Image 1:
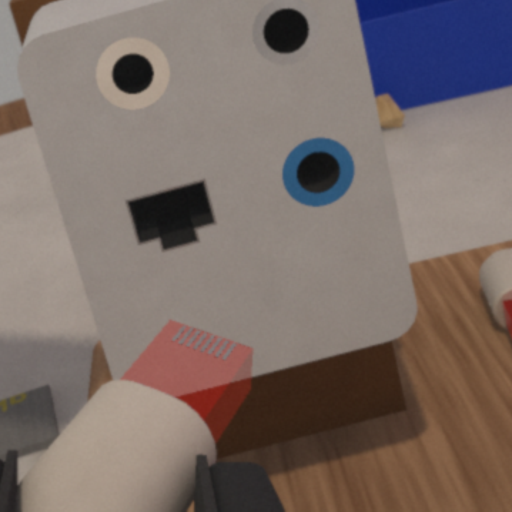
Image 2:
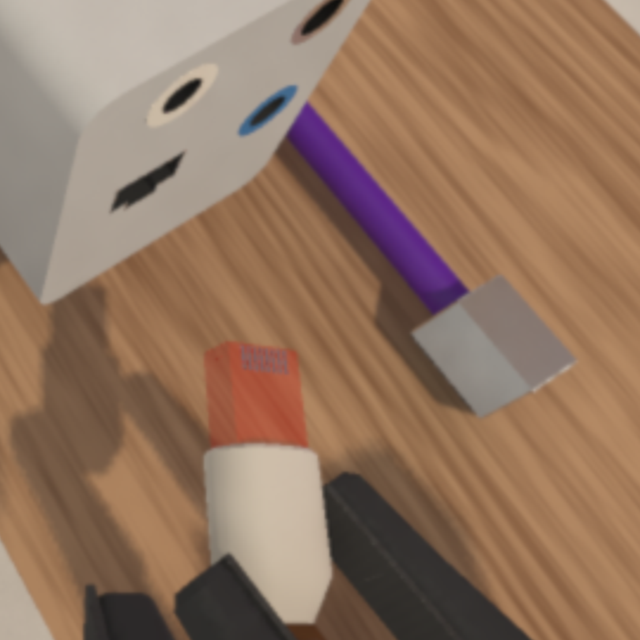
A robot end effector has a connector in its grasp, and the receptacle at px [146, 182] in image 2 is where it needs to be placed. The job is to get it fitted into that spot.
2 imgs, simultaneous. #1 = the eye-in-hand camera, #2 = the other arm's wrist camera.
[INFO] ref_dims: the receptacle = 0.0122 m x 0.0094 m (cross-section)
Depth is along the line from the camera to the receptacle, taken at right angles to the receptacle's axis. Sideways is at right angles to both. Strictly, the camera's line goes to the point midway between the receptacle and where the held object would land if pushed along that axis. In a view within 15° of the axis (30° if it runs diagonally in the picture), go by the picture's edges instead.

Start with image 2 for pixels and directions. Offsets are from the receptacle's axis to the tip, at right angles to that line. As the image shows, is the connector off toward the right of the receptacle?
No
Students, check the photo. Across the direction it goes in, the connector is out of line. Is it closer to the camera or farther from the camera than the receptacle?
Farther
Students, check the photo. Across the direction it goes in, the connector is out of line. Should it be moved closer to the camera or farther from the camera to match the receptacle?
Closer
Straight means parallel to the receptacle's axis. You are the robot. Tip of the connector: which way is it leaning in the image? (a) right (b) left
a
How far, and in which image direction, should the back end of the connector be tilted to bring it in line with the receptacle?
31° to the right
